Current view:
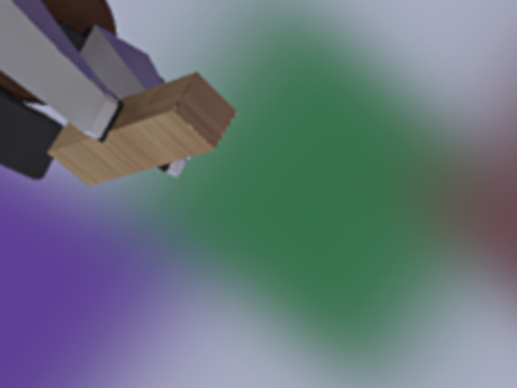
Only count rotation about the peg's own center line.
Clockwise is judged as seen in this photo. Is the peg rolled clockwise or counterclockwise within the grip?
clockwise

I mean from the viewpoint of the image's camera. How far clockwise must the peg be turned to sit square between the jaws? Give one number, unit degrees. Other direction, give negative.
-18

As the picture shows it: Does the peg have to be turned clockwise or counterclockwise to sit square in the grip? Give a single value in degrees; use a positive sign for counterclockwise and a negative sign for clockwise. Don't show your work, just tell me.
+18

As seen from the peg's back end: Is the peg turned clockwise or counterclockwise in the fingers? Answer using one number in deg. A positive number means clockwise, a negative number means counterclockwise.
-18
